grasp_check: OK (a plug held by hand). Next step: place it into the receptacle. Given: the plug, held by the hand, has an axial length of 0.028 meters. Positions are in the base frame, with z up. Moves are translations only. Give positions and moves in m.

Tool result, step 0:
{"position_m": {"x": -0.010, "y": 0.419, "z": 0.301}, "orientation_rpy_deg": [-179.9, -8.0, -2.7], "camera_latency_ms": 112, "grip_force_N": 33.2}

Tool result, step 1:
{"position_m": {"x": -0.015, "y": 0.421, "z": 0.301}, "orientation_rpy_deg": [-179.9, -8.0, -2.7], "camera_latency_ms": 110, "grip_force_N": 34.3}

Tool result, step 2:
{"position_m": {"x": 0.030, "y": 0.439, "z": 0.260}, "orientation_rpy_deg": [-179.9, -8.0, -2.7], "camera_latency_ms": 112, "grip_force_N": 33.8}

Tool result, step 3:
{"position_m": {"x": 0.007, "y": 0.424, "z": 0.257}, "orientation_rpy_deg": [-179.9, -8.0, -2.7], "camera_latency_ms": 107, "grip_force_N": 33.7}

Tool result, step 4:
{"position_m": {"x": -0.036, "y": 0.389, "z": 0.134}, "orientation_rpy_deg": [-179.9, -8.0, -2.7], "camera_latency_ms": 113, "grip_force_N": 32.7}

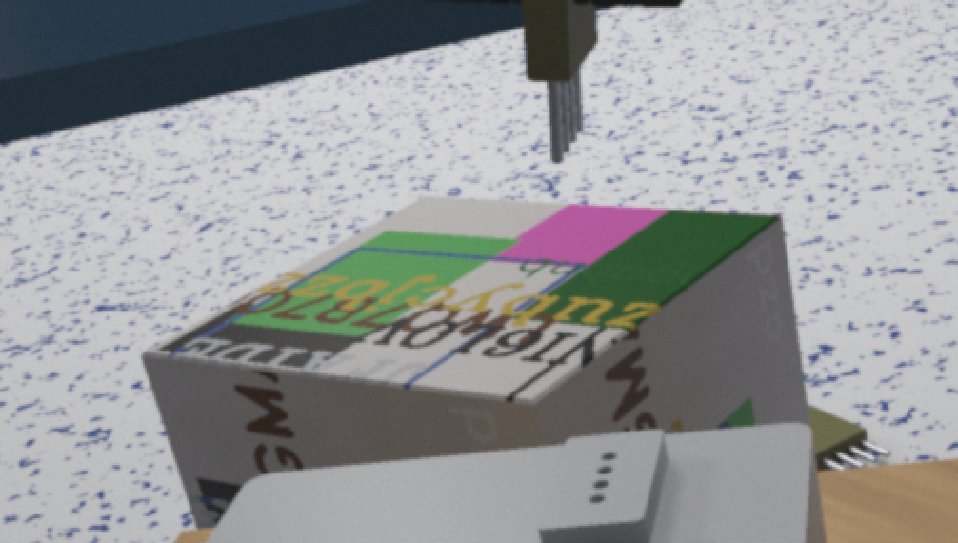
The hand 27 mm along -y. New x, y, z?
{"x": -0.036, "y": 0.362, "z": 0.134}
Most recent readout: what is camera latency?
113 ms
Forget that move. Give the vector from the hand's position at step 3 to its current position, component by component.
{"x": -0.043, "y": -0.035, "z": -0.123}
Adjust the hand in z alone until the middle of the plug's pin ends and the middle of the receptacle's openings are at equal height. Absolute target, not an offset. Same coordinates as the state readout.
{"x": -0.036, "y": 0.389, "z": 0.094}
